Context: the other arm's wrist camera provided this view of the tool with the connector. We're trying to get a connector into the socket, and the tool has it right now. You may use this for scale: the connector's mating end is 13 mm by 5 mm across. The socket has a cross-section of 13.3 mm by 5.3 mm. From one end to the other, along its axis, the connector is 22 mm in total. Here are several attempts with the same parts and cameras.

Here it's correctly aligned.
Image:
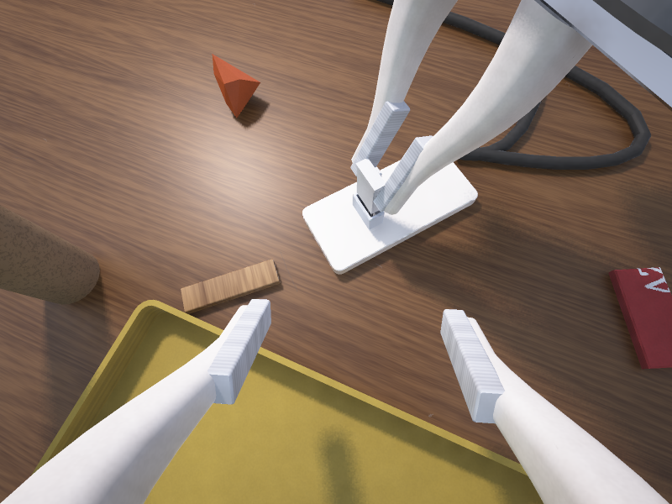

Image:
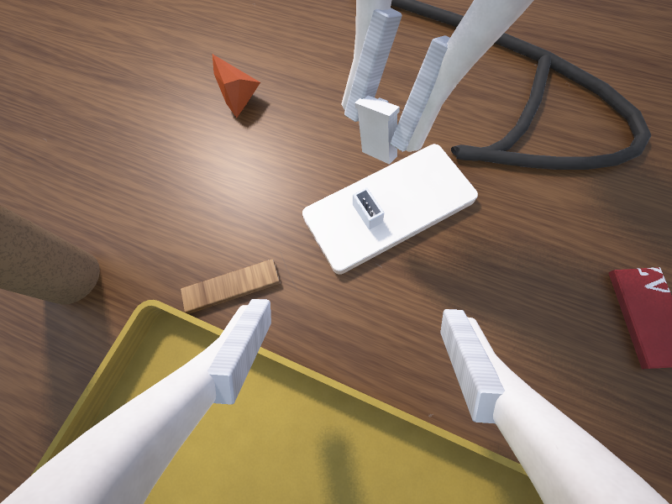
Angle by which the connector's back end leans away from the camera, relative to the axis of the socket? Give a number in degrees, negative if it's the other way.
11.5
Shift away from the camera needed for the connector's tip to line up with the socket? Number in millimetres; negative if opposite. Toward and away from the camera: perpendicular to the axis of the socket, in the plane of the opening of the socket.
-5.1
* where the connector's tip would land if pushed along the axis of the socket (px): [374, 194]
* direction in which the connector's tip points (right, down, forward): [0.15, 0.55, 0.82]

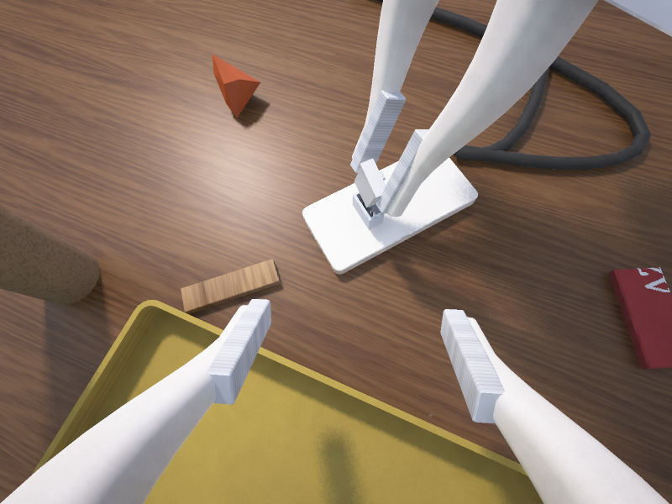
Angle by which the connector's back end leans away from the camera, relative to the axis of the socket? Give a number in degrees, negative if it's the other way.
-14.8
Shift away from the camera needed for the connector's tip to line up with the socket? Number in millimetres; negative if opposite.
-2.0
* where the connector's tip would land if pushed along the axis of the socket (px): [364, 199]
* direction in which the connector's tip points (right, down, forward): [-0.09, 0.10, 0.99]

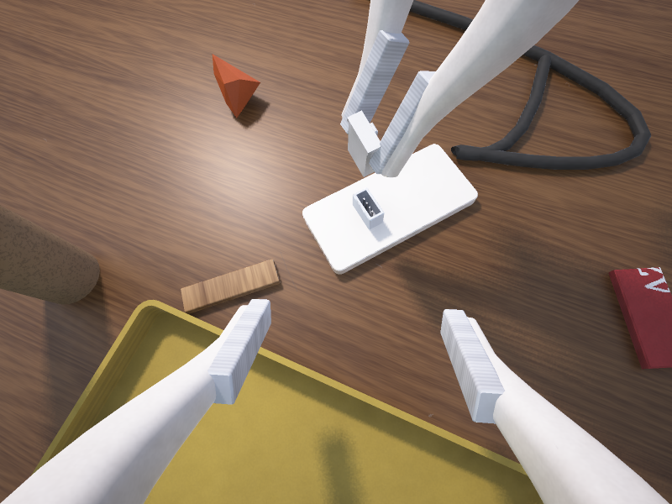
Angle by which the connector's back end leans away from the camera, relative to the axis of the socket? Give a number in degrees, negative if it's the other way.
-9.7
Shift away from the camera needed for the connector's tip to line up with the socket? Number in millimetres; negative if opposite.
-3.3
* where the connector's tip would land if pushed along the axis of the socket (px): [359, 196]
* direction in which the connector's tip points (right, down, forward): [0.01, 0.20, 0.98]

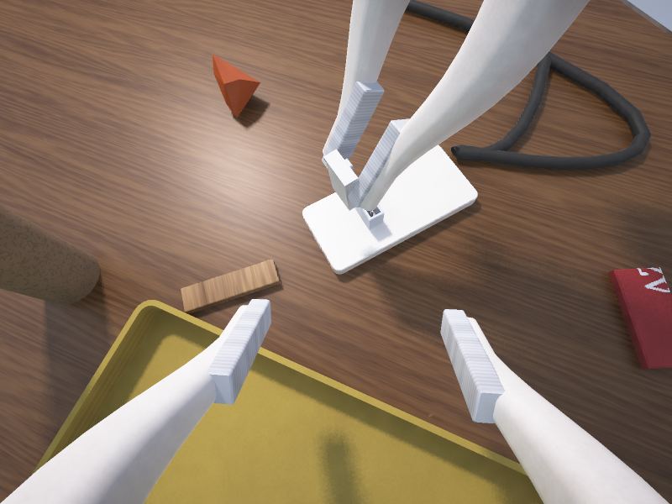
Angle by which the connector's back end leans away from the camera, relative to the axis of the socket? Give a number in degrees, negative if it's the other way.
-2.4
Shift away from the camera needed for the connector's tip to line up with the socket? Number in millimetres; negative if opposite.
6.2
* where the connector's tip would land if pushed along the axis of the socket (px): [346, 215]
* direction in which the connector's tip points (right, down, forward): [0.12, 0.33, 0.94]

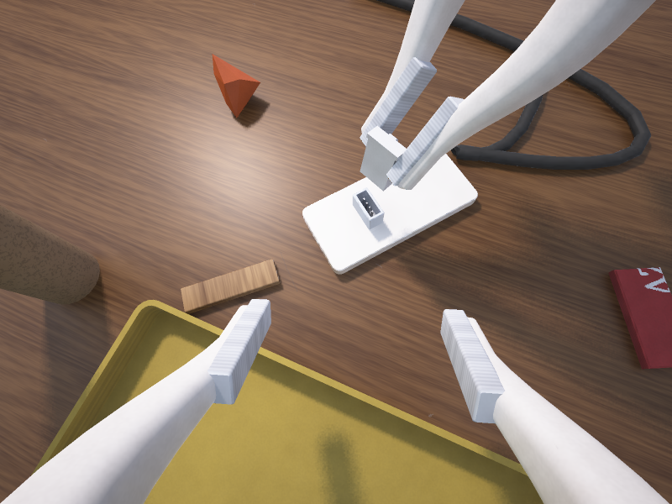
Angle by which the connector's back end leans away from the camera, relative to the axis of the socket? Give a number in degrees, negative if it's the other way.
4.8
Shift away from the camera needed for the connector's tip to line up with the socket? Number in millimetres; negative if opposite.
-1.5
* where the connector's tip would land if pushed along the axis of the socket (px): [372, 200]
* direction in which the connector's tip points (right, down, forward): [-0.10, 0.42, 0.90]

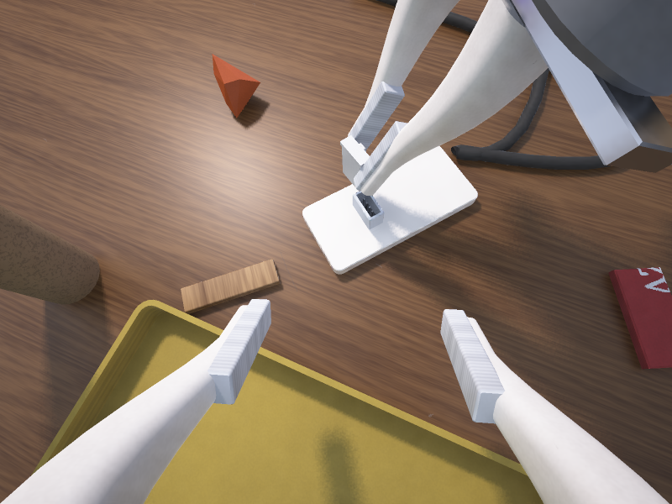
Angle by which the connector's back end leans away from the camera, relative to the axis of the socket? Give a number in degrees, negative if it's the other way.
0.0
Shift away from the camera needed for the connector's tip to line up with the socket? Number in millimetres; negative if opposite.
-10.4
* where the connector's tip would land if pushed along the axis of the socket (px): [355, 183]
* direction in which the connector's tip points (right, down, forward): [0.04, 0.36, 0.93]

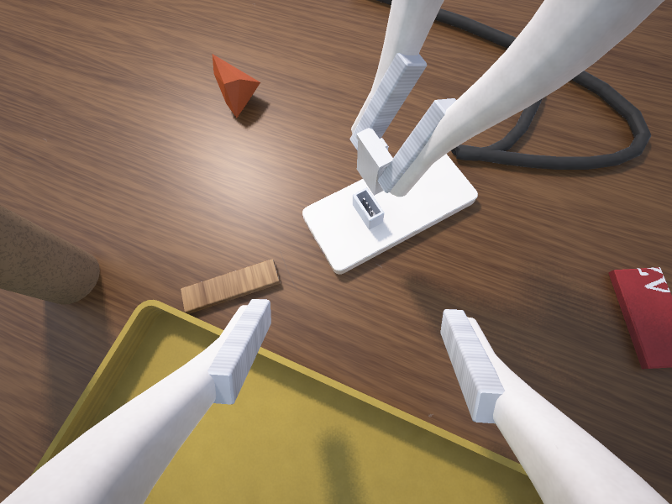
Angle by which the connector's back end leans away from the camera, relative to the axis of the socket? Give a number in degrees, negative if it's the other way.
-3.5
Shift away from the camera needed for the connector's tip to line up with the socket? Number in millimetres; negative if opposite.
4.6
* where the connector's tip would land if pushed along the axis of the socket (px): [367, 212]
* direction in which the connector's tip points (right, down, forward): [0.03, 0.30, 0.95]
